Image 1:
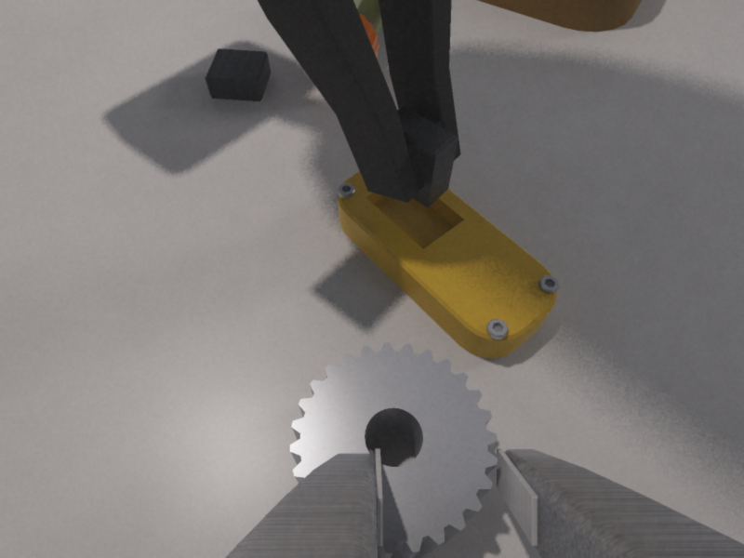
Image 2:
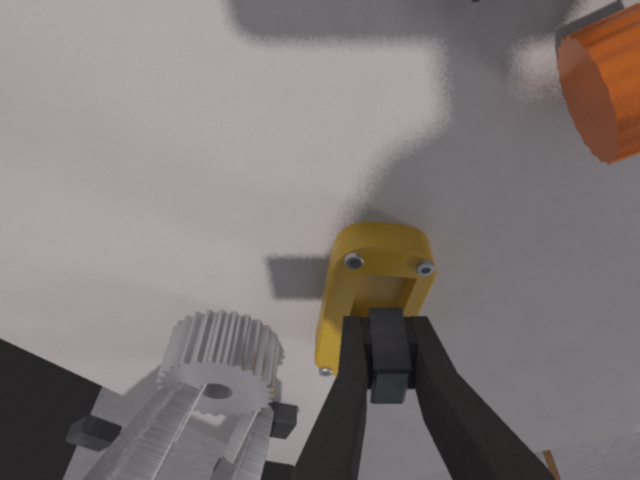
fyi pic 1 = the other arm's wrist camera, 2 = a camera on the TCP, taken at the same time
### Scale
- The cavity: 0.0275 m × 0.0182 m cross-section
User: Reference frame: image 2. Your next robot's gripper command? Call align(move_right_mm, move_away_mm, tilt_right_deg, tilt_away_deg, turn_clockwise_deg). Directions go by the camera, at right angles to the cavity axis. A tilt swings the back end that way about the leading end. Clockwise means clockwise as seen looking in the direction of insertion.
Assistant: align(-0.1, 1.7, 0, 0, 9)
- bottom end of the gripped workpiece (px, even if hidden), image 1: [412, 184]
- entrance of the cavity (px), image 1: [414, 208]
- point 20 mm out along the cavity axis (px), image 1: [419, 163]
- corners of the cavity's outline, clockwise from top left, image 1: [366, 197], [406, 171], [464, 219], [423, 249]
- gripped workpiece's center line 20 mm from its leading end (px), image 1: [418, 134]
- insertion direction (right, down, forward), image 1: [-0.01, 0.54, 0.84]
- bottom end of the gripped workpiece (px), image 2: [382, 324]
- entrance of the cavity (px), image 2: [380, 302]
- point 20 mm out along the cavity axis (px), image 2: [385, 354]
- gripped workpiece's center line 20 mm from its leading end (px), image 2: [389, 381]
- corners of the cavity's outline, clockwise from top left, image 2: [361, 273], [417, 278], [396, 328], [347, 323]
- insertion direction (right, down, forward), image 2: [0.02, -0.68, 0.73]
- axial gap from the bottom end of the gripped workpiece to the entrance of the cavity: 10 mm
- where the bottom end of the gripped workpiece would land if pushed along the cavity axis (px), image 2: [380, 299]
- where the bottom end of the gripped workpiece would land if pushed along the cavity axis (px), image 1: [410, 206]
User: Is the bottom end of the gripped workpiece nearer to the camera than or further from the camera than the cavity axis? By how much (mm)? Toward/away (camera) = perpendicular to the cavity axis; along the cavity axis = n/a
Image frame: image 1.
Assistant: further, 1 mm
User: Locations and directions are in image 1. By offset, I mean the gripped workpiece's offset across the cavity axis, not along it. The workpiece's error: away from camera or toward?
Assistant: Away from the camera.
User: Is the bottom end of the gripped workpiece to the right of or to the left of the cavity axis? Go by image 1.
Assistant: left
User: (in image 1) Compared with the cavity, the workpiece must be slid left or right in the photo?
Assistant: Right
